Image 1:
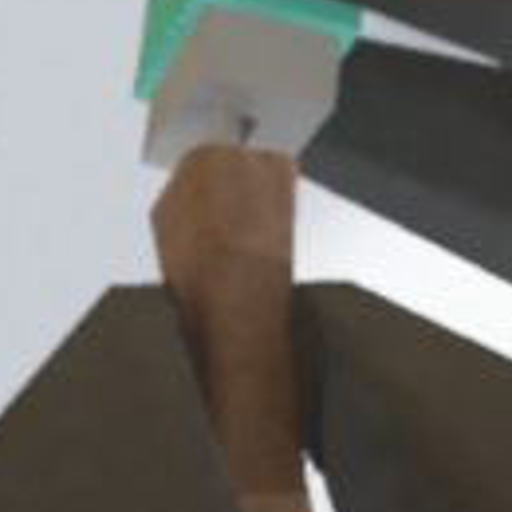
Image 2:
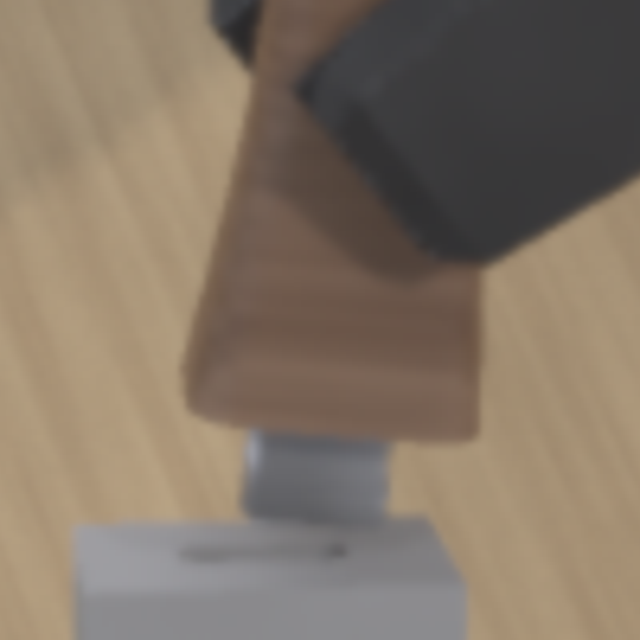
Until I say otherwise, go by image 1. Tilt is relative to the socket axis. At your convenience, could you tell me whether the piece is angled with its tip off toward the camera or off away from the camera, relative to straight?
Away
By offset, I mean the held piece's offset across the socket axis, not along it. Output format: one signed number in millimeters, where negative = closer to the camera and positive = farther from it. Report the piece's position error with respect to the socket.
-3
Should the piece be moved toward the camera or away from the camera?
away from the camera
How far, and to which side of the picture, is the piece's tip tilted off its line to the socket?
9° to the left
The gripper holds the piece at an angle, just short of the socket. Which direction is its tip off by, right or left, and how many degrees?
Left, 9 degrees
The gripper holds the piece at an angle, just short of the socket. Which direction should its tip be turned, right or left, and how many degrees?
Right, 9 degrees
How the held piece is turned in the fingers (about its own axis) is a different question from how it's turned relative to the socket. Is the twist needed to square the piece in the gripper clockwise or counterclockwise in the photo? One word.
counterclockwise
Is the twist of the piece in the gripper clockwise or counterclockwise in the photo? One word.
clockwise
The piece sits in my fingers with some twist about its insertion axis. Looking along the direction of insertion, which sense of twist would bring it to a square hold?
Counterclockwise
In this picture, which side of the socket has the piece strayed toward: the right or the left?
It has strayed toward the left.
